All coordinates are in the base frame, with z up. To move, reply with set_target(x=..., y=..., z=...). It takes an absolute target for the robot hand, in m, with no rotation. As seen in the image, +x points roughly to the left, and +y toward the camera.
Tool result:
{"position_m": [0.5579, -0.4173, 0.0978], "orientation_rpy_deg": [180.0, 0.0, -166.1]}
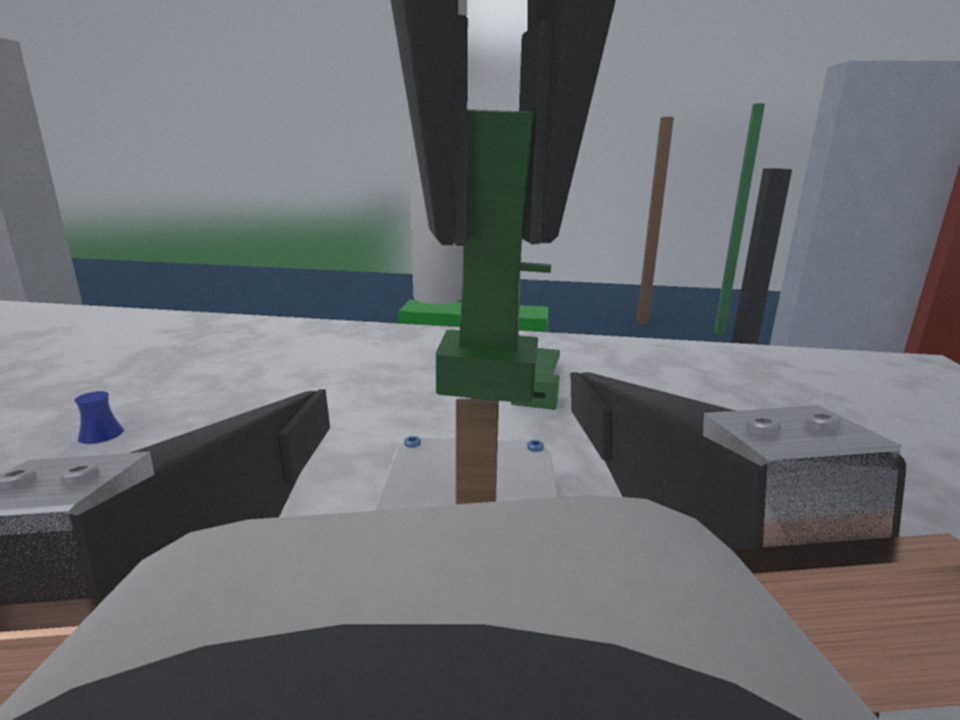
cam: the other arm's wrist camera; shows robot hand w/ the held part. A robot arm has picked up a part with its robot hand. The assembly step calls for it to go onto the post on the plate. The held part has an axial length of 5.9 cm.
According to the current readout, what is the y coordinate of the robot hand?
-0.4173
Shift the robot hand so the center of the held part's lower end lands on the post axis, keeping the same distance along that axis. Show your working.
Now at [0.5579, -0.4173, 0.0978]
Move by [0.0022, -0.0014, 0.0000]
x: 0.5579 + 0.0022 = 0.5601
y: -0.4173 - 0.0014 = -0.4187
z: 0.0978 + 0.0000 = 0.0978
=> set_target(x=0.5601, y=-0.4187, z=0.0978)
